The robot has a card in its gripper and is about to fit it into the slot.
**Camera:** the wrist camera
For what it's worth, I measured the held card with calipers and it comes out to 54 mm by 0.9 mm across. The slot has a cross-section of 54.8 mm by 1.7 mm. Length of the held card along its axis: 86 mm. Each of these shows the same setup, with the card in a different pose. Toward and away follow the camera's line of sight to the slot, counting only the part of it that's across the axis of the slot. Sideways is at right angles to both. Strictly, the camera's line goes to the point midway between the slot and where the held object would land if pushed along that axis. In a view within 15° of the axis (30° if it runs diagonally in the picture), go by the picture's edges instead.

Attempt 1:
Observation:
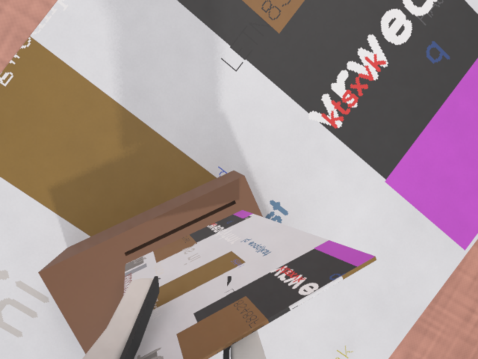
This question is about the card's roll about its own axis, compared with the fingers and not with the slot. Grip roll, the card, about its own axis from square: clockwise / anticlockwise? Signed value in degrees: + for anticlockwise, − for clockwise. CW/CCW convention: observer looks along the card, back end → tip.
22

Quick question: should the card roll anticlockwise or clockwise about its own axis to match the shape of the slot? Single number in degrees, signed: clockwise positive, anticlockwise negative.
-3

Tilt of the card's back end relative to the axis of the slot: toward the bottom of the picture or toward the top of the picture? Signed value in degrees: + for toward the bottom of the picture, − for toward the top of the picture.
-4

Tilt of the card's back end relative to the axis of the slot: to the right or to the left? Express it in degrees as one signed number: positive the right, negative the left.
9
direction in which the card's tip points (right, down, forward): [-0.31, -0.02, 0.95]

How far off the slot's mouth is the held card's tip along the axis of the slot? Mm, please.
Hard to tell when looking along the axis: roughly 0 to 16 mm. A side view would settle it.

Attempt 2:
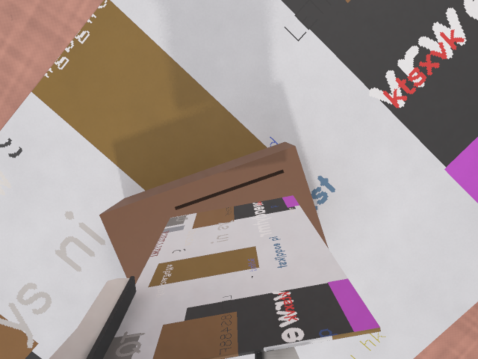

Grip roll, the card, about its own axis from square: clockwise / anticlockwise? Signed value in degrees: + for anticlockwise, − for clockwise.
10

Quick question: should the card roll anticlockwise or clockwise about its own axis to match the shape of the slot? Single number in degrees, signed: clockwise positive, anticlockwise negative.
-9

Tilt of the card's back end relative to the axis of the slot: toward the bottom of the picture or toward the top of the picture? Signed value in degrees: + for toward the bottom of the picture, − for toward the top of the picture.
4

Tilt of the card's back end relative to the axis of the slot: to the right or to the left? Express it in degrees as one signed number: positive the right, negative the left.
1
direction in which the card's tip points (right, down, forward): [-0.02, -0.23, 0.97]

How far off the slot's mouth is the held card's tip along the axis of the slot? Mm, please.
Hard to tell when looking along the axis: roughly 5 to 22 mm. A side view would settle it.

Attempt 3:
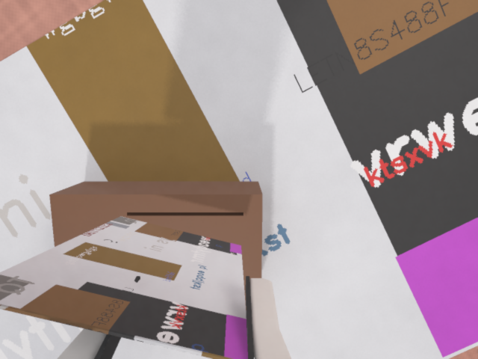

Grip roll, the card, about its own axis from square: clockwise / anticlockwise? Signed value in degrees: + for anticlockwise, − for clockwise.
-14

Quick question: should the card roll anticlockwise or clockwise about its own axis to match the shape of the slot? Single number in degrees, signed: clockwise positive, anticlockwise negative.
-14

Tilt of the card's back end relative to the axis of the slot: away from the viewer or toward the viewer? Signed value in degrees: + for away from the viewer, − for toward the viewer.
-6
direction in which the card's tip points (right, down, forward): [-0.01, -0.05, 1.00]
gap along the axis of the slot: 11.8 mm

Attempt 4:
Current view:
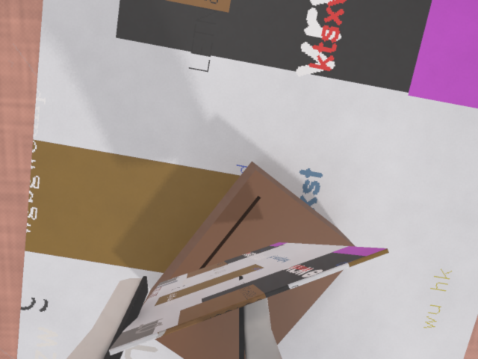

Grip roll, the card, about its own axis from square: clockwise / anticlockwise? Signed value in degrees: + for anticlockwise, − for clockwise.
18

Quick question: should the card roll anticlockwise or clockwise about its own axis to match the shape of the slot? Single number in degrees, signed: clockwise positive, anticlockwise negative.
-36

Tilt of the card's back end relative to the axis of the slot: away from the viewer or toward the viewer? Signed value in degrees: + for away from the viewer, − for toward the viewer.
-20

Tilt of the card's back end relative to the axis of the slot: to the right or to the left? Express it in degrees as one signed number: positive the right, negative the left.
5
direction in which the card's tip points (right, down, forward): [-0.13, 0.17, 0.98]
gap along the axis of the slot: 16.7 mm

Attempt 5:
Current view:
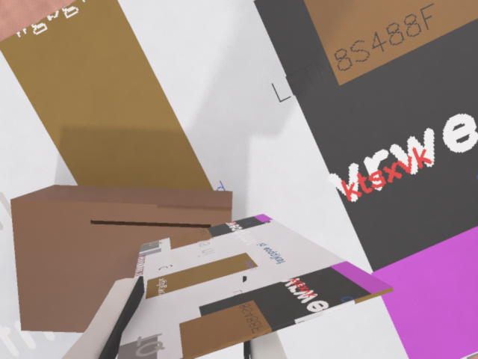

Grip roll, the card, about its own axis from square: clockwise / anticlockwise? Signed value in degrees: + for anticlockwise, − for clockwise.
12

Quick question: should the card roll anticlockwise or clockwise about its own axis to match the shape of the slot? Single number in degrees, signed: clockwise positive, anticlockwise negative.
13

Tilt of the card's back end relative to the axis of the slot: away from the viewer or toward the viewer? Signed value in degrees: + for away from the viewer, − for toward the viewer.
-12

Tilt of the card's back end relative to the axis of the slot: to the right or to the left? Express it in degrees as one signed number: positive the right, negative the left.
9
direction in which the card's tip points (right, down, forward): [-0.23, -0.07, 0.97]
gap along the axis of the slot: 7.6 mm

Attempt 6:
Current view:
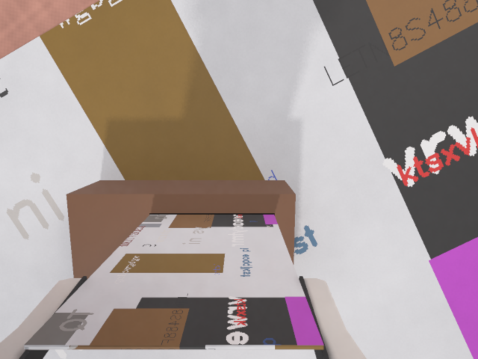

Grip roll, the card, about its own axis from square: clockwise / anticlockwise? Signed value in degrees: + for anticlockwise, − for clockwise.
0

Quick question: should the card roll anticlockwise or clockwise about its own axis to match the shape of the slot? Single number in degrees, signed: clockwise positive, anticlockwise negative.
0

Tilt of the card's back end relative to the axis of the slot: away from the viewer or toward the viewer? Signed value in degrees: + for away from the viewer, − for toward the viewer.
0

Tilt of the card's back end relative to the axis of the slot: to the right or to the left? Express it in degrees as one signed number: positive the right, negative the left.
0
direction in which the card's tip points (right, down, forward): [0.00, -0.17, 0.99]
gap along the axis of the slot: 0.8 mm

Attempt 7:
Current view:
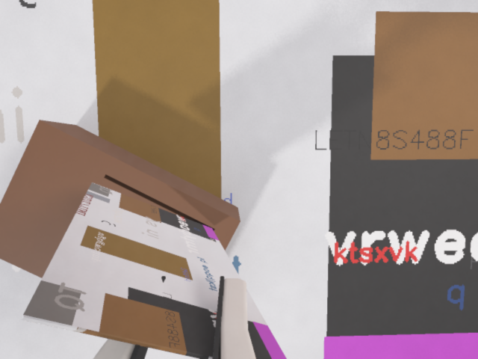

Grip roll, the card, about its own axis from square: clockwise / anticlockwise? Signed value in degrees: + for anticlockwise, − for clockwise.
-28

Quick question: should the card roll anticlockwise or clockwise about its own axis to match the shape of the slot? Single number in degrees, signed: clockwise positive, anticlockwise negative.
1

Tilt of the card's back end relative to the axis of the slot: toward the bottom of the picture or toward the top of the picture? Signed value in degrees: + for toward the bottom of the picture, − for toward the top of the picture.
8

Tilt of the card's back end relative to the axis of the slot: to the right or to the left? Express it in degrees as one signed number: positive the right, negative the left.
15
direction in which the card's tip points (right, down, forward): [-0.29, -0.23, 0.93]

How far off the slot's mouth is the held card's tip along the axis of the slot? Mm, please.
Hard to tell when looking along the axis: roughly 0 to 17 mm. A side view would settle it.

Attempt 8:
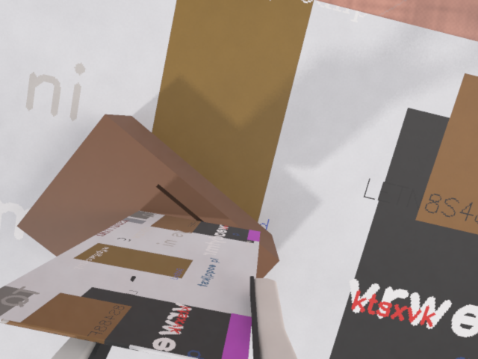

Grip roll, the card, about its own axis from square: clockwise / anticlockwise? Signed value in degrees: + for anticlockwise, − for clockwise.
-9

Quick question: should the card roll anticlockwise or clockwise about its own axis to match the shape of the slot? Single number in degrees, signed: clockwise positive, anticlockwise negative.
33

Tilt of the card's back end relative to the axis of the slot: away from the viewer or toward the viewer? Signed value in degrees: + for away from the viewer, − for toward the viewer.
-1

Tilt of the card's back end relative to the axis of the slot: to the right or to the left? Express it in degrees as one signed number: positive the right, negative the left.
-6
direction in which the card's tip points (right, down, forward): [0.09, -0.12, 0.99]
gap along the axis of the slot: 2.9 mm
